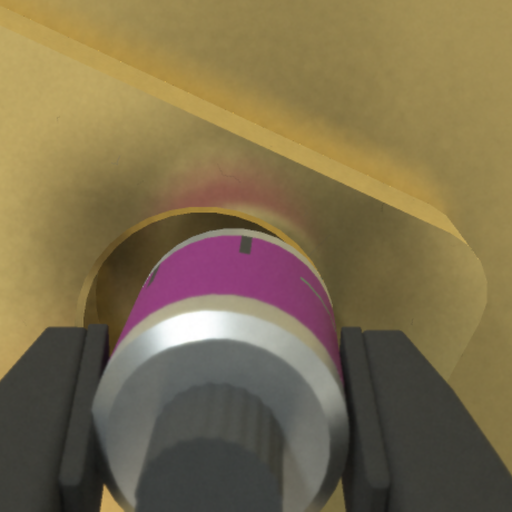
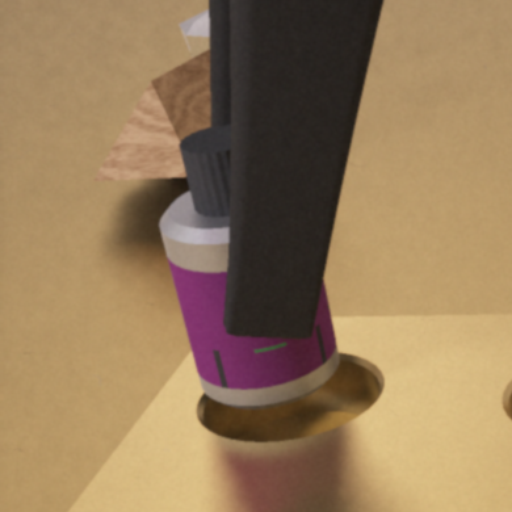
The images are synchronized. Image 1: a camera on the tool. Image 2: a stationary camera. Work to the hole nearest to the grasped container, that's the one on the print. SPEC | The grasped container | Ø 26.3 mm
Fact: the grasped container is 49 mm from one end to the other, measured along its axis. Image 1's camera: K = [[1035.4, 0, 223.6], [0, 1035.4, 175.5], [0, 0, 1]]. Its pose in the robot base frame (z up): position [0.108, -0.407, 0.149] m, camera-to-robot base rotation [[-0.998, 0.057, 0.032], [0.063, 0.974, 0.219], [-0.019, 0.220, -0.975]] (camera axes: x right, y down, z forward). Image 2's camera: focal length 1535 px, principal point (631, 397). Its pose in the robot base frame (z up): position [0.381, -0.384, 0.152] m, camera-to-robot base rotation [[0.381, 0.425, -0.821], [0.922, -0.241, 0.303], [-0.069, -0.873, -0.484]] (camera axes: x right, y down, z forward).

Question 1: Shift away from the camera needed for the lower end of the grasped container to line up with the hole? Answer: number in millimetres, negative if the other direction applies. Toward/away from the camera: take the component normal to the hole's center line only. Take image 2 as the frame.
-4

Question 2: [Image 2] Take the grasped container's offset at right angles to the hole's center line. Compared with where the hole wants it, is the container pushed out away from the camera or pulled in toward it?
Pushed out

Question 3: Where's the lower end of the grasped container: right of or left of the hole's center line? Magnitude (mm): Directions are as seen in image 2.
left, 3 mm

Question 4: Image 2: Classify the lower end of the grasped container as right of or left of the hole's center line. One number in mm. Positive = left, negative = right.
3

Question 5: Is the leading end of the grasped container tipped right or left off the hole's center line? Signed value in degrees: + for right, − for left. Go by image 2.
1.1

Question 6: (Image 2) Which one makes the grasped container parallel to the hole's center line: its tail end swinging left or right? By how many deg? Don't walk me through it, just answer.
right, 1.1 degrees

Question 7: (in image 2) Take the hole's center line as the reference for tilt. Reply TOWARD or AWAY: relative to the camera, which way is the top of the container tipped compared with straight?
TOWARD

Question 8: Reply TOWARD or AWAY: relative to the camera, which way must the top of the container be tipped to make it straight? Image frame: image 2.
AWAY
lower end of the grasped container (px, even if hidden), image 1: (235, 319)
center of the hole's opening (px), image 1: (204, 332)
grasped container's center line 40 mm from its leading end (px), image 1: (215, 458)
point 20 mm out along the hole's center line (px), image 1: (197, 394)
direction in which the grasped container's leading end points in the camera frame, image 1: [0.06, -0.20, 0.98]
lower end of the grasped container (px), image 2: (272, 378)
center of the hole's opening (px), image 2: (291, 394)
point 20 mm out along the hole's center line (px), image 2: (272, 299)
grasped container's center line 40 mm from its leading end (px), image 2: (227, 185)
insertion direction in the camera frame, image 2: [0.07, 0.87, 0.48]
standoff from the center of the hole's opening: 2 mm
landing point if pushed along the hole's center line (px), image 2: (274, 387)
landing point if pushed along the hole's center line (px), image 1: (235, 314)

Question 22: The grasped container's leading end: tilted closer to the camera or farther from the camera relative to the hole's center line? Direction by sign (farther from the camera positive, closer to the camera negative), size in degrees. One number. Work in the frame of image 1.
1.1

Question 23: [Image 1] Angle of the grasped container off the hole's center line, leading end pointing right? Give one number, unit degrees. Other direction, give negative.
2.4

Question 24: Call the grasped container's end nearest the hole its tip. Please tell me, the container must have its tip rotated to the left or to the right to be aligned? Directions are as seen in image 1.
To the left.
